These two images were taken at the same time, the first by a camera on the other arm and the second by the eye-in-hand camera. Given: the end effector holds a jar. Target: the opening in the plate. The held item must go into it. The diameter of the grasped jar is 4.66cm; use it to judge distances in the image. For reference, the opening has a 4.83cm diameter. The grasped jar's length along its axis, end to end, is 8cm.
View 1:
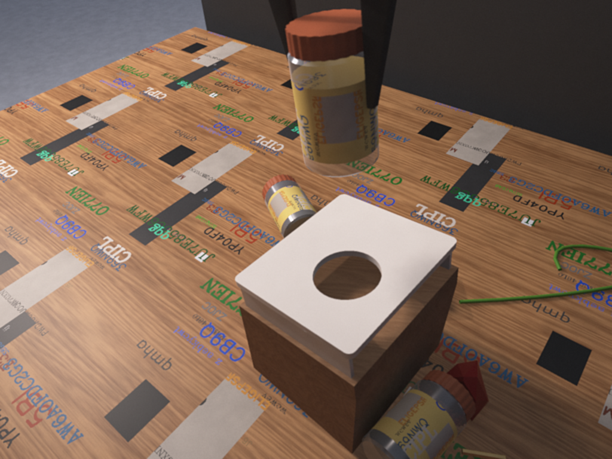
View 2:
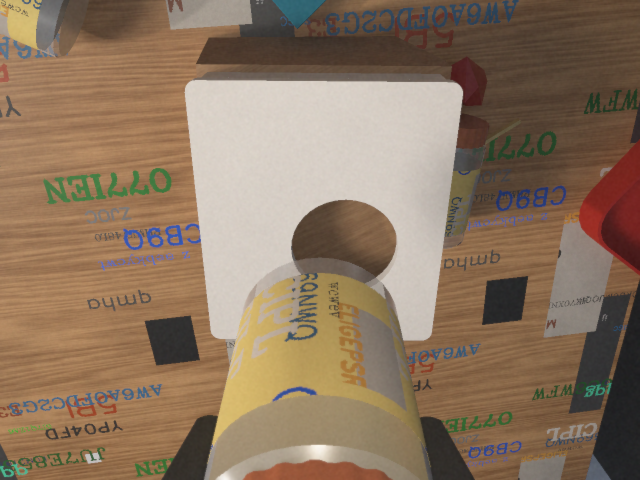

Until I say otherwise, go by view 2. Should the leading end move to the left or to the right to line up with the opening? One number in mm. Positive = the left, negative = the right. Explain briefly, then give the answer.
Leading end at (319, 321), opening at (344, 248)
Gap along the axis ≈ 79.9 mm
Pushed straight in, it lands at (320, 211)
Its miss has a component of 22.5 px to the left
Scale that way ≈ 2.26 px/mm
Offset = 22.5 / 2.26 = 10.0 mm
Final answer: -10.0
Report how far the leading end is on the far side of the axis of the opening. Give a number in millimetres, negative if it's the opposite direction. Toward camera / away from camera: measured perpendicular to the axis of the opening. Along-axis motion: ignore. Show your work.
View 2: leading end at (319, 321), opening at (344, 248)
View 1: leading end at (341, 158), opening at (346, 273)
Let g be the gap along the axis, d the offset away from view 2's camera, and s the offset to the right in view 2
s ≈ -10.0 mm
In view 2 it looks 21.3 mm out along the axis: 0.48 g + 0.88 d + 0.04 s = 21.3
In view 1 it looks 71.4 mm out along the axis: 0.71 g - 0.54 d - 0.46 s = 71.4
Solving: g = 79.8 mm, d = -18.8 mm
Final answer: -18.8
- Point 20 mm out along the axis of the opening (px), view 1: (344, 252)
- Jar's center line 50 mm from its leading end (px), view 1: (333, 79)
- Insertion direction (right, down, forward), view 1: [0.14, 0.76, 0.63]
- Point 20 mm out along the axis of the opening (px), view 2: (346, 271)
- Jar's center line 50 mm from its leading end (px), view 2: (318, 459)
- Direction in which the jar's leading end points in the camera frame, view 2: [0.00, -0.46, 0.89]
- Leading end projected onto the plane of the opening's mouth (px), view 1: (351, 252)
